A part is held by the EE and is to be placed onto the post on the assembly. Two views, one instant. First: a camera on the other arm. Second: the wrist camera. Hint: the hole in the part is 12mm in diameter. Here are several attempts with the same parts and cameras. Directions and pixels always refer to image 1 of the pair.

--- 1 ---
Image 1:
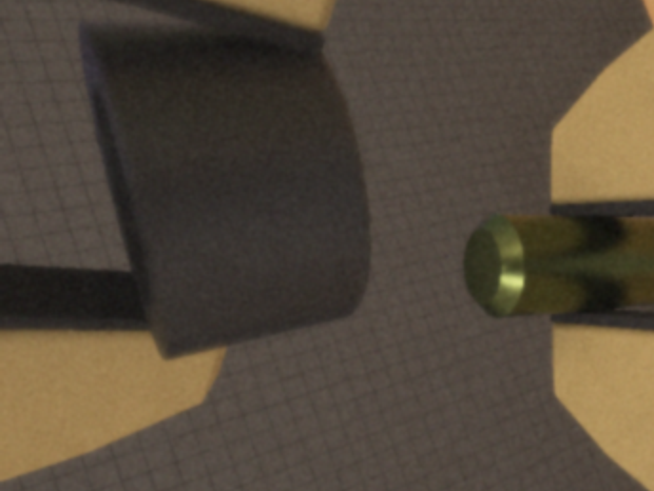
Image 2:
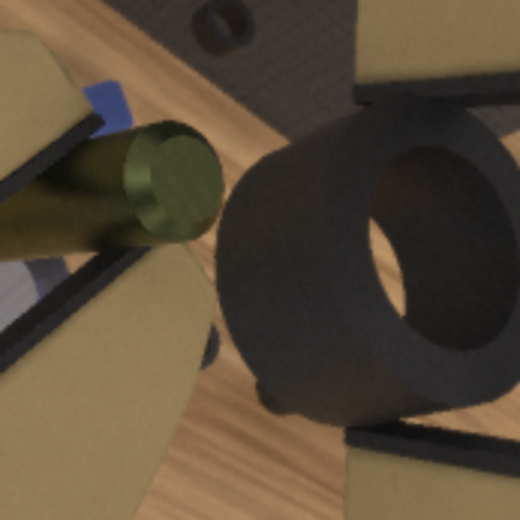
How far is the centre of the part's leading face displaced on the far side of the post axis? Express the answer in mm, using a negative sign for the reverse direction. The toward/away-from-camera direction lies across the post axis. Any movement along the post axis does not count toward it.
-5
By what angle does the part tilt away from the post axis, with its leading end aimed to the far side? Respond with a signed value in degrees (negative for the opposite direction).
-2
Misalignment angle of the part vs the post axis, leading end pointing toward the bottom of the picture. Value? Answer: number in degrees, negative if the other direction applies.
-10

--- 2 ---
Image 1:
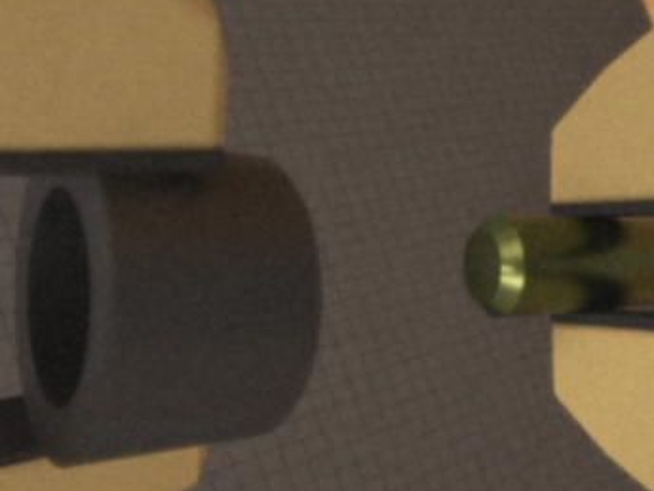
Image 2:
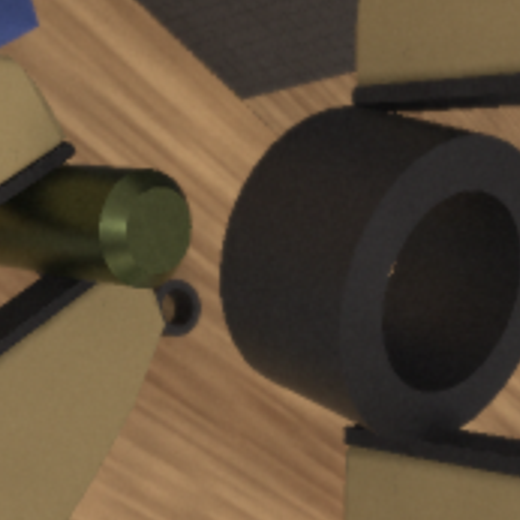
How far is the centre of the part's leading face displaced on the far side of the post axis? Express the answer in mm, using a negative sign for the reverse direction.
-2
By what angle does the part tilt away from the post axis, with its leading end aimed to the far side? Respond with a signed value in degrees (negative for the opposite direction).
+11
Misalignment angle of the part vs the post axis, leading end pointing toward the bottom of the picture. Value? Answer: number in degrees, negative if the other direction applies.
+2

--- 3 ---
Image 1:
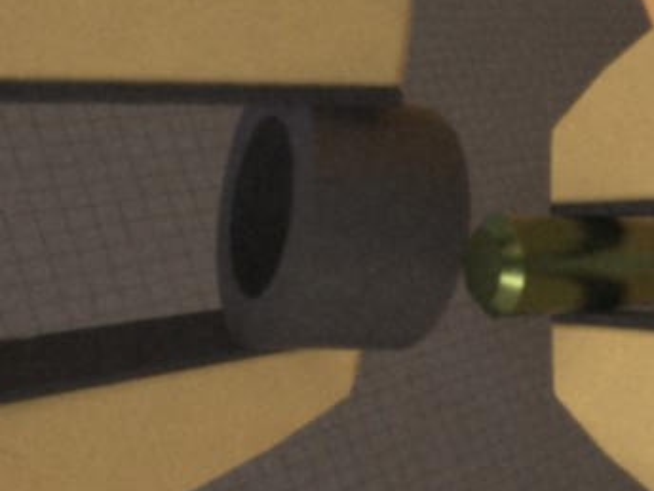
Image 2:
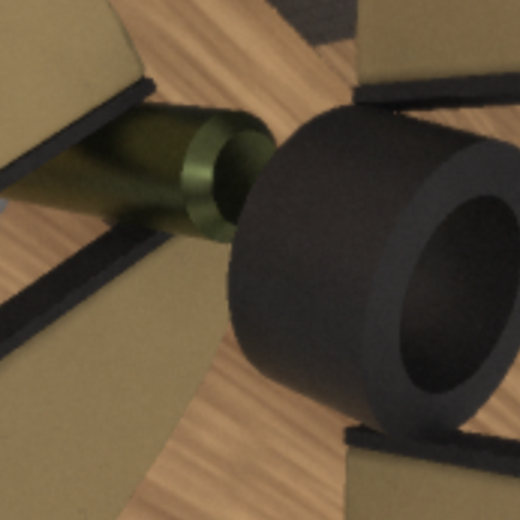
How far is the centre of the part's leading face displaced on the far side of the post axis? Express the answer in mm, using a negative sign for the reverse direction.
-2
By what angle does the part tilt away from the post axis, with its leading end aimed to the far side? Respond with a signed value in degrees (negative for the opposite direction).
+3
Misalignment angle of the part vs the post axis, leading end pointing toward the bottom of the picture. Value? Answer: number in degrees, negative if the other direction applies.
+7
